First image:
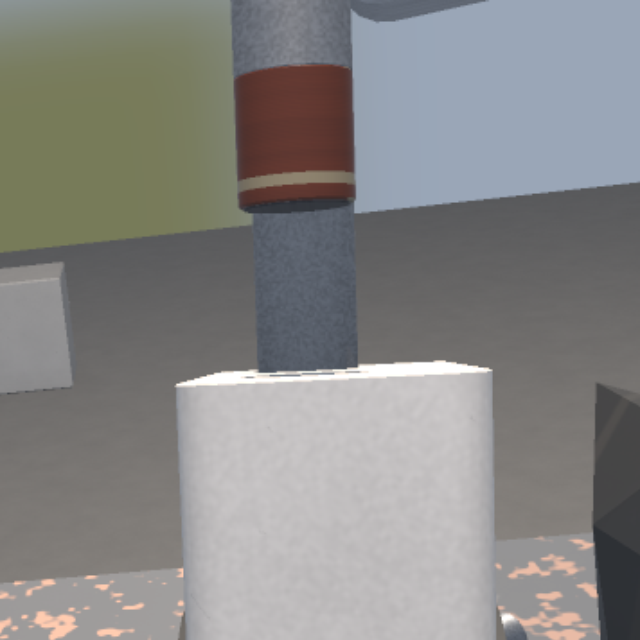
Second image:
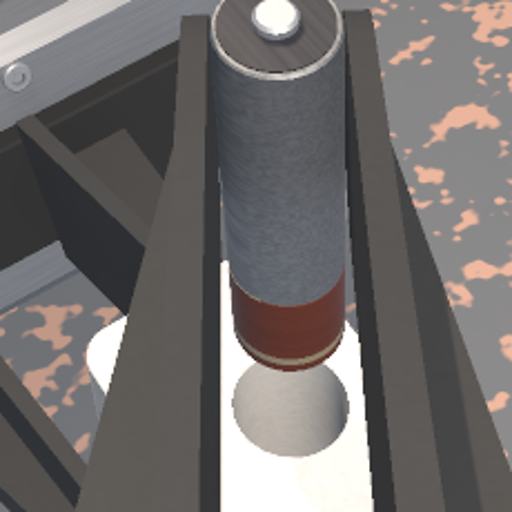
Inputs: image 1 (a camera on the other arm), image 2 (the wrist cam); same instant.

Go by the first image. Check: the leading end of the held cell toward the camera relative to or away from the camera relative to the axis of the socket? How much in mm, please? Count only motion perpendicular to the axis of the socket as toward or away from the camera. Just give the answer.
0 mm
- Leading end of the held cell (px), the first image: [296, 207]
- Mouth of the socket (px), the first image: [304, 374]
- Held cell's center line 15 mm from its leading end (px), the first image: [291, 36]
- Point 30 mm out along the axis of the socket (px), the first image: [293, 36]
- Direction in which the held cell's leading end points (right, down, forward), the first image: [0.05, 0.99, 0.12]
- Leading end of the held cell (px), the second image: [288, 324]
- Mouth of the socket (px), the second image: [290, 404]
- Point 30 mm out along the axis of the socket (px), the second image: [282, 235]
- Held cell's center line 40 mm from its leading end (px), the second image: [277, 56]
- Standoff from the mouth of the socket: 15 mm
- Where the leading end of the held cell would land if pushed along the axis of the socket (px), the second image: [292, 403]
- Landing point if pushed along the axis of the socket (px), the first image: [301, 374]
